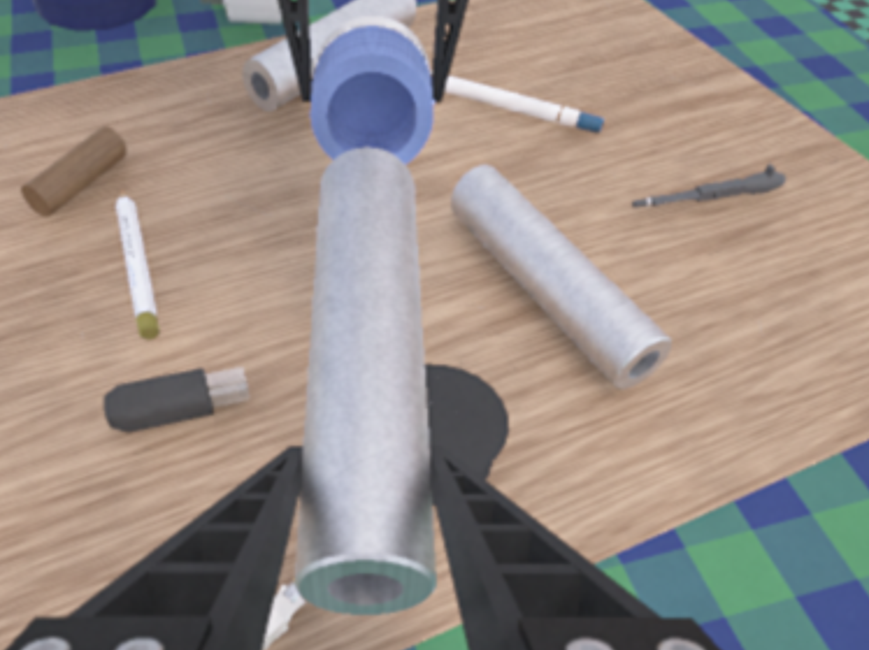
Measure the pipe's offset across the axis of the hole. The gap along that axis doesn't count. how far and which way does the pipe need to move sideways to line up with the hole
1 mm right

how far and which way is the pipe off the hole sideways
1 mm left

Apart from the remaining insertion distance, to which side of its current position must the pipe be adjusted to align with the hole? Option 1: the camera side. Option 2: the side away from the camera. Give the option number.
1
